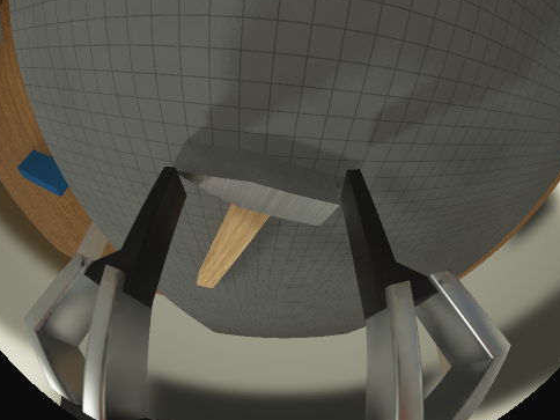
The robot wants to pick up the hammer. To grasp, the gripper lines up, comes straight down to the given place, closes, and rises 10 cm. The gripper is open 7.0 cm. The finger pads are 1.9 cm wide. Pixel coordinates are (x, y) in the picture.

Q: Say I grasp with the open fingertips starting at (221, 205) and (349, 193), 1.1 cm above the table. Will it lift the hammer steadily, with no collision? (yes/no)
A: yes
